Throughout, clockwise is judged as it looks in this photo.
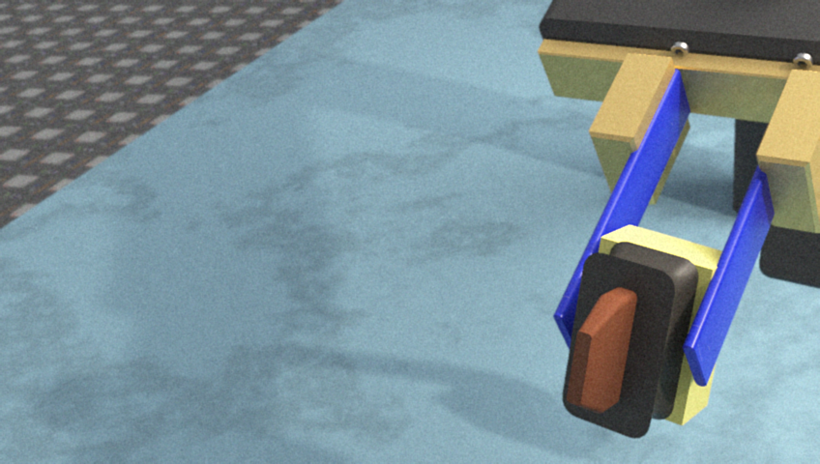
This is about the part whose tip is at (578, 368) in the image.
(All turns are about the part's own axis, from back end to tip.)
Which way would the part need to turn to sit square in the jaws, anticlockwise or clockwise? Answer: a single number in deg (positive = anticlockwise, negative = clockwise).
5

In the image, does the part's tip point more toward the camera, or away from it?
Toward
